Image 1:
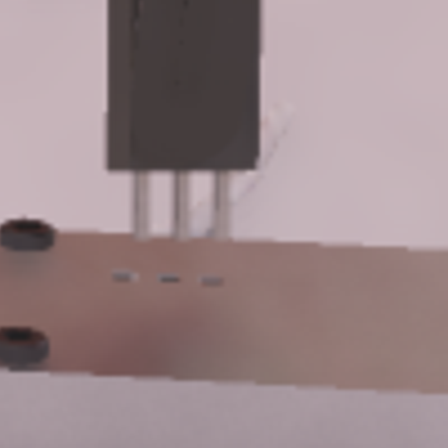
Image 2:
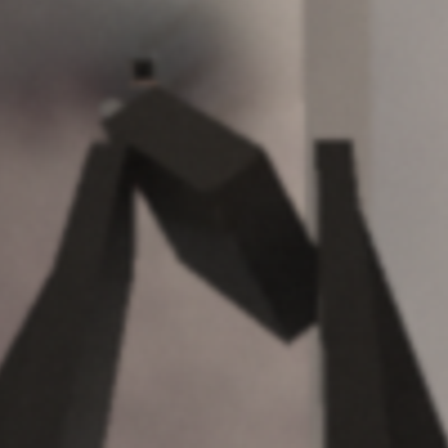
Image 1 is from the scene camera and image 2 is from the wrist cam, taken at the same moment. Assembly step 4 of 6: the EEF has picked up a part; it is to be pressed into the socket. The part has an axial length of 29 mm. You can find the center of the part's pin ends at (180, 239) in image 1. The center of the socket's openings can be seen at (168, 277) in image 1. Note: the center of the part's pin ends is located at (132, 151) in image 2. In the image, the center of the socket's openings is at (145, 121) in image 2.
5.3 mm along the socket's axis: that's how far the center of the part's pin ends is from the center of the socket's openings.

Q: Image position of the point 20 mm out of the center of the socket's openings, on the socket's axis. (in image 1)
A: (182, 107)

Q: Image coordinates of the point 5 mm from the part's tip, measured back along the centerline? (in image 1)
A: (181, 194)

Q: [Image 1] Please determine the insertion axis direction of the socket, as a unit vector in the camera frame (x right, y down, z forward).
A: [-0.02, 0.88, 0.48]

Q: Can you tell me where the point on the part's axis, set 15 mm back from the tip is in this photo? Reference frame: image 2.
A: (200, 197)

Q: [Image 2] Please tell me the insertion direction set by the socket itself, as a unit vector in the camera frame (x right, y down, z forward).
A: [-0.17, -0.32, 0.93]

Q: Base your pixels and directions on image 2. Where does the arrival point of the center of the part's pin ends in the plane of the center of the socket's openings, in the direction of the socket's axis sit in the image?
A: (127, 132)

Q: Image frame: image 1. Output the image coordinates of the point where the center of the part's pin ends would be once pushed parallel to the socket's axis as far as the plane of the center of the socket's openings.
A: (176, 283)

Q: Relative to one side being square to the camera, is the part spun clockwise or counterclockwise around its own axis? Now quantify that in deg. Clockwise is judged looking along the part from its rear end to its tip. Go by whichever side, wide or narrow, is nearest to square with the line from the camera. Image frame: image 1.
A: 26 degrees counterclockwise

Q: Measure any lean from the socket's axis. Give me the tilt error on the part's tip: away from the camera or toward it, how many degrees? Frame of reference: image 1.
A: Toward the camera, 17°

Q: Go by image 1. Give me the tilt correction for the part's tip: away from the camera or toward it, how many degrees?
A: Away from the camera, 17°

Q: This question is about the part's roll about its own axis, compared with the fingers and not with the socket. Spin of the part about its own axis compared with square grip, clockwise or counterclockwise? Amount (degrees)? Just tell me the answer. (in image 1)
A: 26 degrees counterclockwise

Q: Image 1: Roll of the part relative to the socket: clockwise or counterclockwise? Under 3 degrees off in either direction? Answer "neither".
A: Counterclockwise

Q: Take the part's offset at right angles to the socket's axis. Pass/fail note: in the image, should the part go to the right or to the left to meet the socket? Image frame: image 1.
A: To the left

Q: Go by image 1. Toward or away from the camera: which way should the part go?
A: Away from the camera

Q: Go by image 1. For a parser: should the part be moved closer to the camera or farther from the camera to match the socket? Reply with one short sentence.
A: It should be moved farther from the camera.
